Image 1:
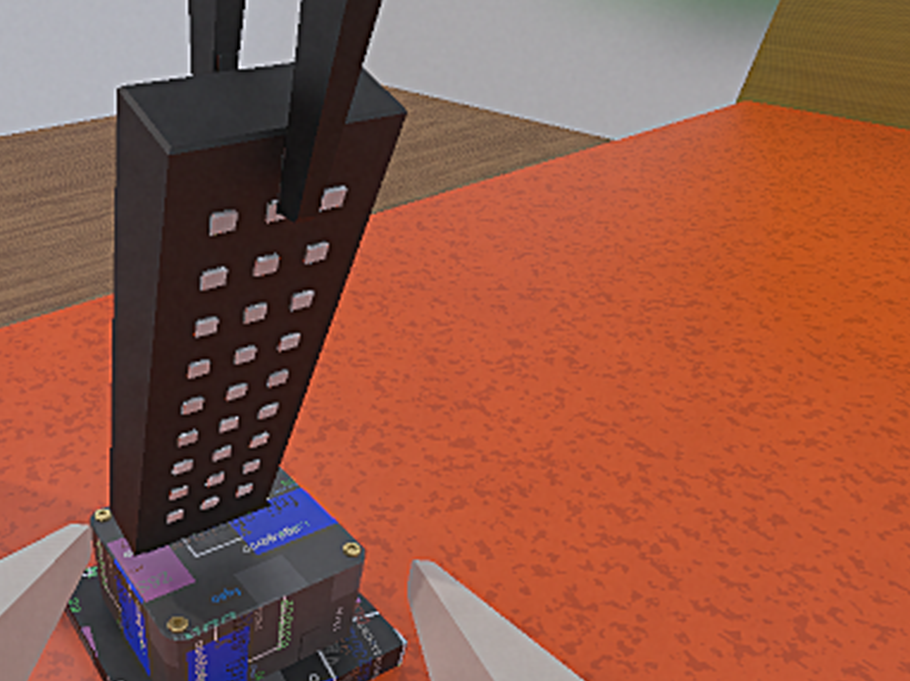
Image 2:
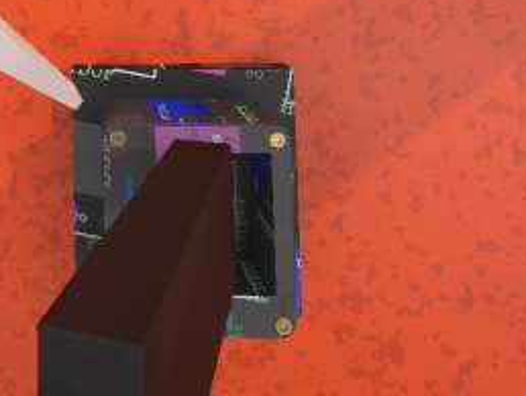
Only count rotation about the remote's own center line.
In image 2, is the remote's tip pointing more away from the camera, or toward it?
Away
